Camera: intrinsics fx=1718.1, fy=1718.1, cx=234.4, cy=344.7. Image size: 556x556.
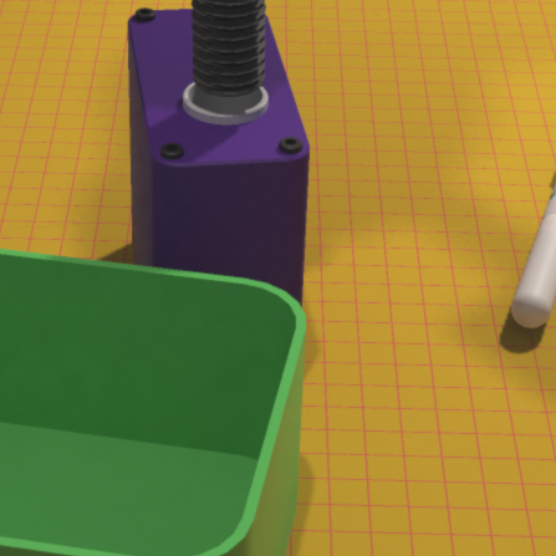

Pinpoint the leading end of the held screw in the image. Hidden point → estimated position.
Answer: (228, 80)

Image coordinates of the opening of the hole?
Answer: (225, 94)

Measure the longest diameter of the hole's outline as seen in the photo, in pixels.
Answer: 75 px

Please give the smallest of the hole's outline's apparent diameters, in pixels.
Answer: 36 px

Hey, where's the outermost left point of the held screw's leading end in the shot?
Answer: (195, 79)

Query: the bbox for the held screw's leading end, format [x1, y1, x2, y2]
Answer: [195, 63, 262, 97]

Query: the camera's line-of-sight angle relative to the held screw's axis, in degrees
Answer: 60 degrees

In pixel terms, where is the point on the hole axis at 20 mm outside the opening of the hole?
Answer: (226, 27)

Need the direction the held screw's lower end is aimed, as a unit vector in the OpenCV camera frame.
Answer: [0.00, 0.78, 0.62]

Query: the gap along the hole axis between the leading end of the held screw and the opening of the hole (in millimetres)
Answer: 6.4 mm

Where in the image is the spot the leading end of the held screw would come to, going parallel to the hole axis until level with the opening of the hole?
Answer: (228, 101)

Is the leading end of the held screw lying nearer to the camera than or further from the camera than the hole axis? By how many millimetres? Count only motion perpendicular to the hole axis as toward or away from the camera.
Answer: nearer, 3.5 mm

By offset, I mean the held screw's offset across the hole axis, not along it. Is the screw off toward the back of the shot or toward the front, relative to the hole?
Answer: Toward the front

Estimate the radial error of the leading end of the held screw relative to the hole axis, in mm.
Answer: 3.6 mm
